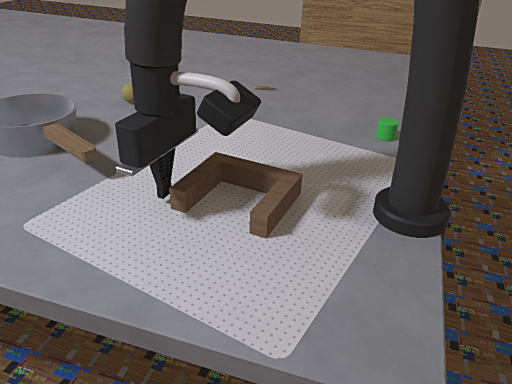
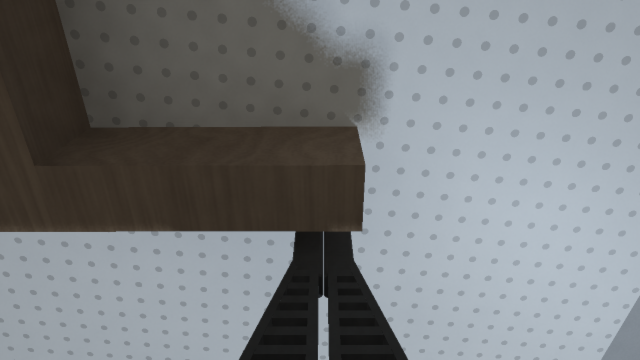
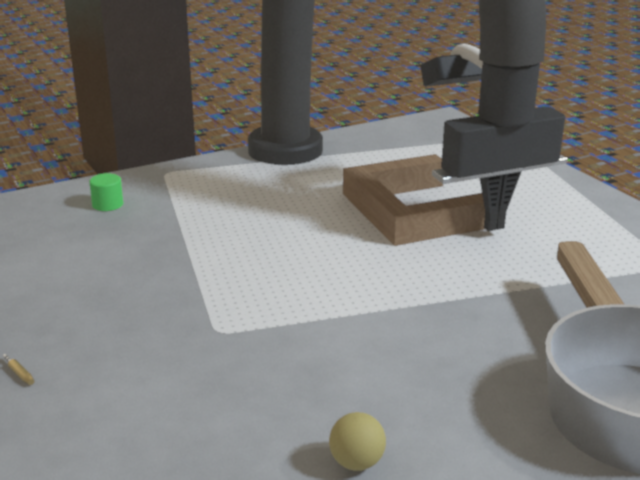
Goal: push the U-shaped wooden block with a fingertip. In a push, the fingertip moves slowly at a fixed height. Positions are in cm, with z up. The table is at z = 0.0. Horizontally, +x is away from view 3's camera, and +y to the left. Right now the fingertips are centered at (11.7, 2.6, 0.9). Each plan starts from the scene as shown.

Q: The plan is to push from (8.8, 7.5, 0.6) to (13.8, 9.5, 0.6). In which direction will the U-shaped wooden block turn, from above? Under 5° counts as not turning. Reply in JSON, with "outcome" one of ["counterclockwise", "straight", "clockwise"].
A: {"outcome": "straight"}

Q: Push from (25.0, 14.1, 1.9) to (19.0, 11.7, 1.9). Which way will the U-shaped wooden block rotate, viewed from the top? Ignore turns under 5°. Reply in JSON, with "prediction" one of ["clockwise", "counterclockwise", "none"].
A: {"prediction": "none"}

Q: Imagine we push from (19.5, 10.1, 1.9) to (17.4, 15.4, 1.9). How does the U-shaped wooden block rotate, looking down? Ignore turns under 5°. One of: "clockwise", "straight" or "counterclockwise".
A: counterclockwise

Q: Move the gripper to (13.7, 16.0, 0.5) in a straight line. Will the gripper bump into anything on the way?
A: Yes.

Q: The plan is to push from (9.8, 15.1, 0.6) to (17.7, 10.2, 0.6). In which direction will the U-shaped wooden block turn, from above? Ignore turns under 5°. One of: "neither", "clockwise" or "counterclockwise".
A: counterclockwise

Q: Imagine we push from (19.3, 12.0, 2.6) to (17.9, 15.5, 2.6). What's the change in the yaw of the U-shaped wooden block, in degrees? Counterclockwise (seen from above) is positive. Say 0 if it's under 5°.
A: 13
